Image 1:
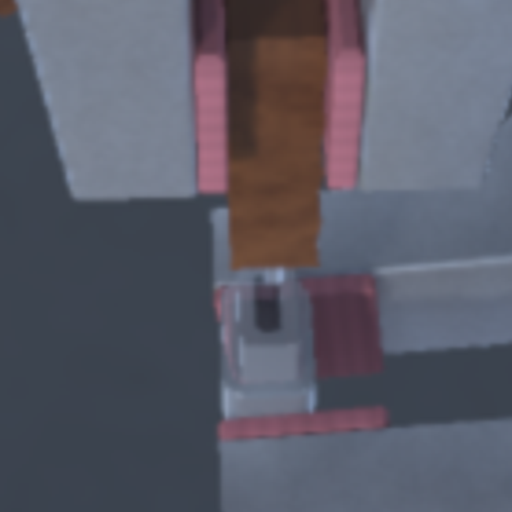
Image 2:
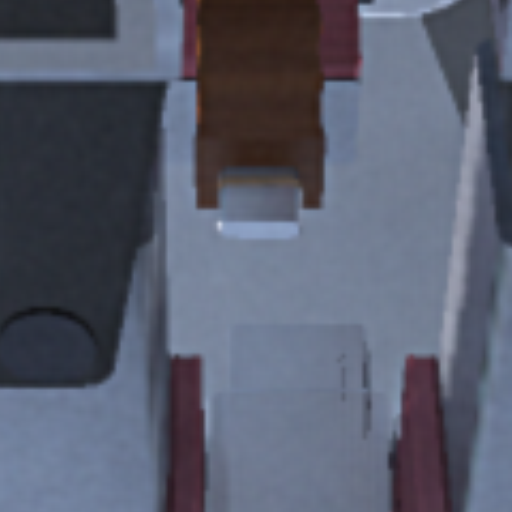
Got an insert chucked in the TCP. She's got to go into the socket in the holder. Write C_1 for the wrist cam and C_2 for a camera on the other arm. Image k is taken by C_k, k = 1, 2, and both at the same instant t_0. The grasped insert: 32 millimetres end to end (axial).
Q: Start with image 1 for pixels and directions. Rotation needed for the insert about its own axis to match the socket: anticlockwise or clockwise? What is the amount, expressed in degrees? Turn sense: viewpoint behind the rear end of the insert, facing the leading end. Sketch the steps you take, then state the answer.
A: Across its leading end, its midline runs from [262, 257] to [281, 256]
Matched to the socket, that would run from [262, 257] to [281, 256]
So it's rolled about 0°
=> 0 degrees
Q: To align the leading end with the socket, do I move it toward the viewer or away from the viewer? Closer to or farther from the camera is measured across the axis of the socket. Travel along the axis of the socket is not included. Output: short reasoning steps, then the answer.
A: Image 1: leading end at [272, 256], socket at [268, 300]
Image 2: leading end at [260, 230], socket at [296, 349]
Let g be the gap along the axis, d the offset away from image 1's camera, and s the offset to the right in image 1
s ≈ 0.3 mm
In image 1 it looks 3.5 mm out along the axis: 0.53 g + 0.85 d = 3.5
In image 2 it looks 8.2 mm out along the axis: 0.78 g + 0.01 d + 0.63 s = 8.2
Solving: g = 10.3 mm, d = -2.3 mm
=> Away
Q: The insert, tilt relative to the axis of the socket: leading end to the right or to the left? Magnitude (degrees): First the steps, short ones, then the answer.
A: Leading end at [272, 256]
30 mm back along its center line: [273, 14]
If it were straight, that would be at [276, 14]
The difference has a component of 3.1 px to the left
At about 14.79 px/mm, that's 3.1 / 14.79 = 0.2 mm
Its rear end leans asin(0.2 / 30) = 0° that way
=> 0 degrees
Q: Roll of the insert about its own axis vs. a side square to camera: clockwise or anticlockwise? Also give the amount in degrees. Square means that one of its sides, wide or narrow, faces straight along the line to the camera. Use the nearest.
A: Anticlockwise, 3 degrees
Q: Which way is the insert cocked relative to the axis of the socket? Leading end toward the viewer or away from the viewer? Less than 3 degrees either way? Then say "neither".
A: neither
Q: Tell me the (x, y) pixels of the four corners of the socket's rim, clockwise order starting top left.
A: [253, 270], [279, 269], [282, 330], [256, 331]
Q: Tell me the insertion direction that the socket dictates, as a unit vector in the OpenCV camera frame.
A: [0.02, 0.62, 0.79]
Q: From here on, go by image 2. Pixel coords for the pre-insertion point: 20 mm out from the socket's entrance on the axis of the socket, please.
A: [291, 128]
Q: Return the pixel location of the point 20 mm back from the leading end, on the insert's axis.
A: [257, 27]
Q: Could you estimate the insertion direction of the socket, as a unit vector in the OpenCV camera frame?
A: [0.00, 0.83, -0.55]
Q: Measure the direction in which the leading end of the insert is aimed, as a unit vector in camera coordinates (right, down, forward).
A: [0.00, 0.83, -0.56]
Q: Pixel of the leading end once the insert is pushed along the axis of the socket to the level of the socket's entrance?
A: [261, 348]
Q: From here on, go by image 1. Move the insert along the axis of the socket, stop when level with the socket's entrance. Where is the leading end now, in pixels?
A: [270, 322]
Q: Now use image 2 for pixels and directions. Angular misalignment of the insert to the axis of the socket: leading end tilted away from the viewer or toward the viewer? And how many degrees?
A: 0 degrees
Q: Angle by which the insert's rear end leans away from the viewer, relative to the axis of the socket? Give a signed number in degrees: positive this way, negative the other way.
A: 0
